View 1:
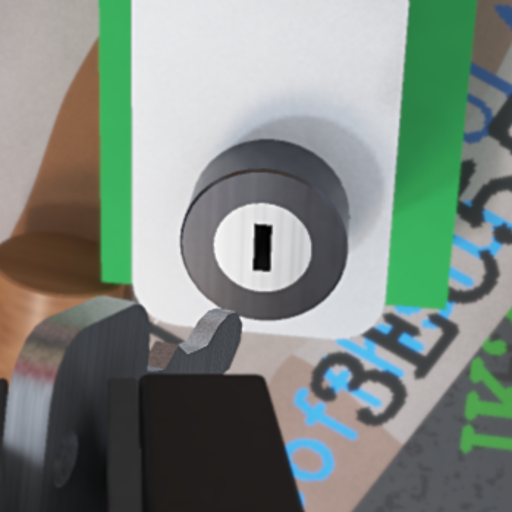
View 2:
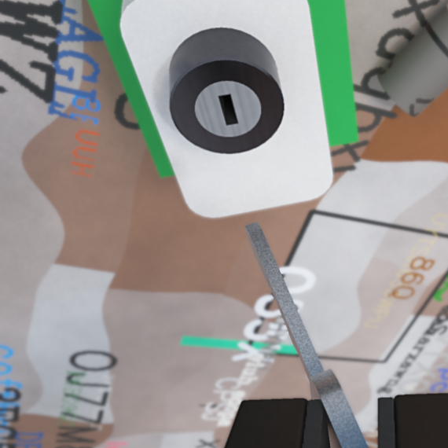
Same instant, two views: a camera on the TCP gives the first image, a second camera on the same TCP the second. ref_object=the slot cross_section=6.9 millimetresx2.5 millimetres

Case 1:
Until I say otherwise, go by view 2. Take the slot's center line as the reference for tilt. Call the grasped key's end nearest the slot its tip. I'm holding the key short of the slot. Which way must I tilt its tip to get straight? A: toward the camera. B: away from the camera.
B

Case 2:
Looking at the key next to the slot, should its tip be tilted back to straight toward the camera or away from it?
Its tip should be tilted back away from the camera.

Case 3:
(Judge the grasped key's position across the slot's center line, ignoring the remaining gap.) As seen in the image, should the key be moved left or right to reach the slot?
Left

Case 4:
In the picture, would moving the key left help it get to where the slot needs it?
Yes

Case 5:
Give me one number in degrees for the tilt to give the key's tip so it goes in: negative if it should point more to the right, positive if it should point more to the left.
-13.9°

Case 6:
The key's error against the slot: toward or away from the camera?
Away
